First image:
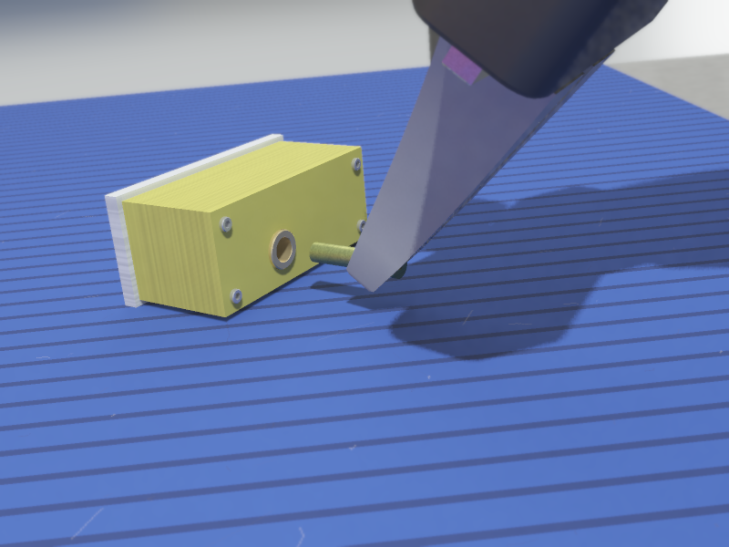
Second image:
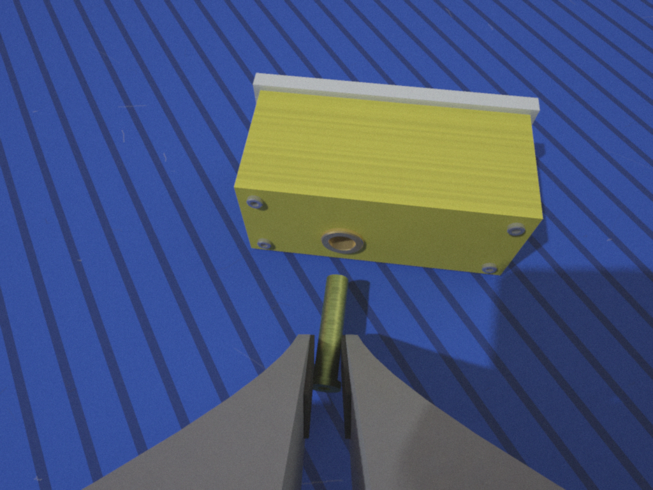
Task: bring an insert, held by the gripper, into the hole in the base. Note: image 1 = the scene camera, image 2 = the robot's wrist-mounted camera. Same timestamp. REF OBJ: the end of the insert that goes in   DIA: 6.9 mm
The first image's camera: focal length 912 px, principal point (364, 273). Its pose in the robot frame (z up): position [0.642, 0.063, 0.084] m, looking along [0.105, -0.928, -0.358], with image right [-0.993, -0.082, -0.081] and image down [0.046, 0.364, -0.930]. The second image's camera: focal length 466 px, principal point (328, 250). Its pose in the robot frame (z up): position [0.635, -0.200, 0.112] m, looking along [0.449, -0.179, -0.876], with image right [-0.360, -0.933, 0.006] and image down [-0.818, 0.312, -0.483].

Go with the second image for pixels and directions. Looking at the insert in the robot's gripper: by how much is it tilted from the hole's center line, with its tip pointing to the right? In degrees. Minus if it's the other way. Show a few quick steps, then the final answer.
Tip at (337, 279)
30 mm back along its center line: (325, 375)
If it were straight, that would be at (325, 375)
The difference has a component of 0.1 px to the left
At about 3.58 px/mm, that's 0.1 / 3.58 = 0.0 mm
Its rear end leans asin(0.0 / 30) = 0° that way
Final answer: 0
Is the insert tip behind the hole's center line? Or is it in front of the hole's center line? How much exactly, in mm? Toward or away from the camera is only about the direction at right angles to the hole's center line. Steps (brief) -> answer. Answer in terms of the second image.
The second image: tip at (337, 279), hole at (341, 243)
The first image: tip at (315, 252), hole at (284, 249)
Let g be the gap along the axis, d the offset away from the second image's camera, and s the offset to the right in the second image
s ≈ 0.0 mm
In the second image it looks 11.2 mm out along the axis: 0.87 g + 0.5 d = 11.2
In the first image it looks -0.7 mm across the axis (down is positive): 0.93 d - 0.38 s = -0.7
Solving: g = 13.3 mm, d = -0.8 mm
Final answer: 0.8 mm in front
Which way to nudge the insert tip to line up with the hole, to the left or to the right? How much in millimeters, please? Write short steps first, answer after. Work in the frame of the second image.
Tip at (337, 279), hole at (341, 243)
Gap along the axis ≈ 13.3 mm
Pushed straight in, it lands at (342, 242)
Its miss has a component of 0.0 px to the right
Scale that way ≈ 3.08 px/mm
Offset = 0.0 / 3.08 = 0.0 mm
Final answer: 0.0 mm
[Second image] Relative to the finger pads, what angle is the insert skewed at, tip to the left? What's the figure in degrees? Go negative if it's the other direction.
-7
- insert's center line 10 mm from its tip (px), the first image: (339, 255)
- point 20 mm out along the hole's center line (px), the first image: (331, 256)
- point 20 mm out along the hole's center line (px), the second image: (335, 300)
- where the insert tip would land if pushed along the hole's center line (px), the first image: (284, 247)
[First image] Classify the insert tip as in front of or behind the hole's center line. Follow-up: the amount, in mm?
0.3 mm in front
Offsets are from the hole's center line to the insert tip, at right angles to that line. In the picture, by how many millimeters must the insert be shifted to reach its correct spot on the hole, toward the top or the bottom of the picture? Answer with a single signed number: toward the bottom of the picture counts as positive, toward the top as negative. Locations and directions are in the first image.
+0.7 mm
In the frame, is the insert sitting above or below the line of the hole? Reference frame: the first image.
Above
